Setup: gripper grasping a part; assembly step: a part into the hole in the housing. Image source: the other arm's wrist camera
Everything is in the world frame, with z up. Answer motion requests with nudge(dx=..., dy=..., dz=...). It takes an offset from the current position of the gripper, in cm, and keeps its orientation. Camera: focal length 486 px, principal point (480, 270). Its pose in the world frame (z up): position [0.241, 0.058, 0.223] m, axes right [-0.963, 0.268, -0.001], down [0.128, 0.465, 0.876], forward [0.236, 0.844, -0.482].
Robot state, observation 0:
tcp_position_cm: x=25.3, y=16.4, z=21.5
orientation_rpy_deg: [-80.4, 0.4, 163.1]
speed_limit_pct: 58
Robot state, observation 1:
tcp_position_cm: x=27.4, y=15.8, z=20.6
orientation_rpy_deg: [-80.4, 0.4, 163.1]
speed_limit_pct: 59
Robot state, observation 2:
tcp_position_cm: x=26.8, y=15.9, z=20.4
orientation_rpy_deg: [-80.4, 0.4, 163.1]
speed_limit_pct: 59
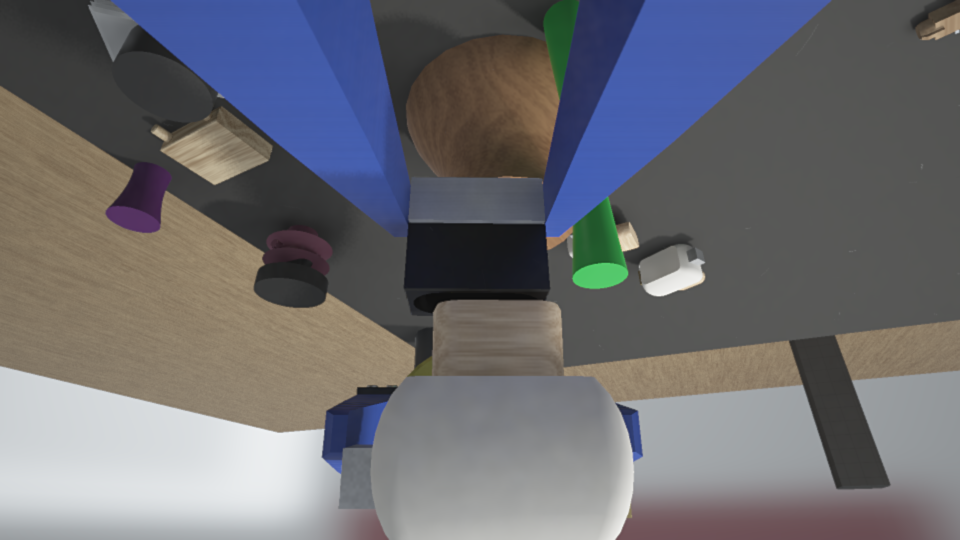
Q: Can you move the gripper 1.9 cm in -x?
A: nudge(dx=-1.9, dy=0.0, dz=0.0)
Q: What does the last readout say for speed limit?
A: 59%
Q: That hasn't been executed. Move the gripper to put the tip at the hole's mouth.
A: nudge(dx=0.6, dy=0.3, dz=-0.2)
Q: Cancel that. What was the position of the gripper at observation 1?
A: x=27.4, y=15.8, z=20.6
